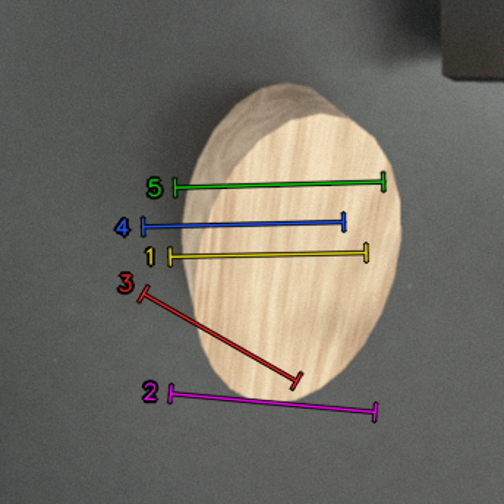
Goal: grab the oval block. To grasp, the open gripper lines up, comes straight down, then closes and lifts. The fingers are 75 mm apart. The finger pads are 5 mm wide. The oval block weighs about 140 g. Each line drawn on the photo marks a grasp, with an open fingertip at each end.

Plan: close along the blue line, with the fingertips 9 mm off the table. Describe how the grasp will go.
A finger hits the oval block on the way in.
